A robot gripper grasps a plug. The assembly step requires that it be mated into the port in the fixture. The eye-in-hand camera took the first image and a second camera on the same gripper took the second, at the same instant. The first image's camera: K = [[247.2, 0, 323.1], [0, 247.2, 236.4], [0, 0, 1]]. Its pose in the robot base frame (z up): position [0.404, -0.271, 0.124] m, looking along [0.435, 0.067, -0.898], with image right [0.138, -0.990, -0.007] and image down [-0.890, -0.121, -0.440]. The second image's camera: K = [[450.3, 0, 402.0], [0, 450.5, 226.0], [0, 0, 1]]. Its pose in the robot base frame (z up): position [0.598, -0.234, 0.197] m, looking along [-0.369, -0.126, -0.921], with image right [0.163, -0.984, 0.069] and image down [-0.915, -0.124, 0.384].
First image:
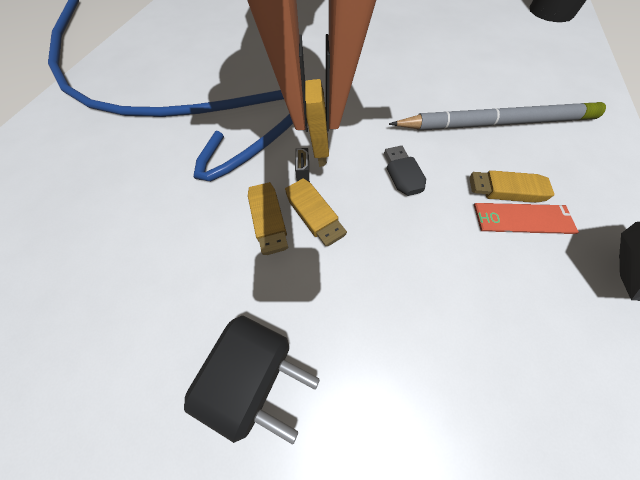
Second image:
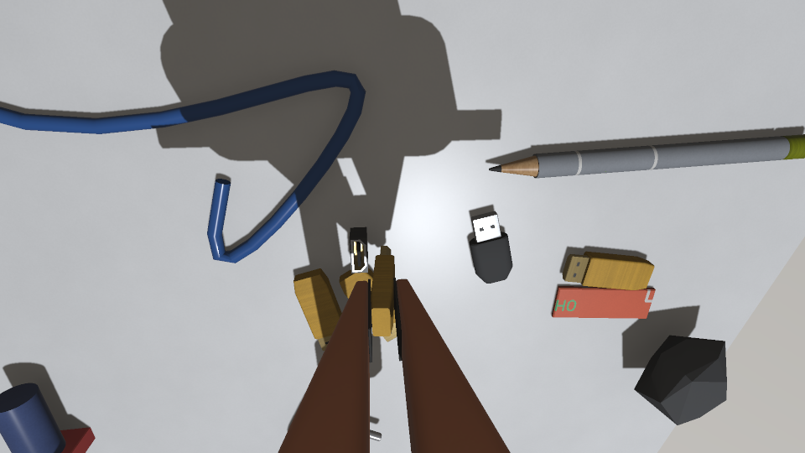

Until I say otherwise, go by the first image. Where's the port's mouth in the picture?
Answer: (301,159)
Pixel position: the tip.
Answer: (322,156)
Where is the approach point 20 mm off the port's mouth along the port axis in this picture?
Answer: (298,131)
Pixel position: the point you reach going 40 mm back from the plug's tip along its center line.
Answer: (314,97)
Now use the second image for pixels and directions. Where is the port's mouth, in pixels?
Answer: (358,256)
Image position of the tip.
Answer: (386,258)
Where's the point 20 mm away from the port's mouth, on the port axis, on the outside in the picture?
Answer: (357,277)
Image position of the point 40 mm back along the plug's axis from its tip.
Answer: (381,317)
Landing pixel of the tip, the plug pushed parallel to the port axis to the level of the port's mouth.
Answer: (386,256)
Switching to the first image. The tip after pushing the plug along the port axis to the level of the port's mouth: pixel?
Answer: (322,159)
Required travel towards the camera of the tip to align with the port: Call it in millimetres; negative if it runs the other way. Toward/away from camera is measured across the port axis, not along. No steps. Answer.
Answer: -1.3
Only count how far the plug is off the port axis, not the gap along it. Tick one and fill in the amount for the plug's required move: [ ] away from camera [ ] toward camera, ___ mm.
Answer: Away from camera, 1.3 mm
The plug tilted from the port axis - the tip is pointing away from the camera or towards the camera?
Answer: Away
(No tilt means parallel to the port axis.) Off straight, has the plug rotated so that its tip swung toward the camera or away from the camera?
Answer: Away from the camera
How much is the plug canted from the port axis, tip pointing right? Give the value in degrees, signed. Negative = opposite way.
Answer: +5
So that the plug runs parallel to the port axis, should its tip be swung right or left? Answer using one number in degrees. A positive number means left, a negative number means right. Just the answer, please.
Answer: +5
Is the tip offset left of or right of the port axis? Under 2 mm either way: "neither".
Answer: Right
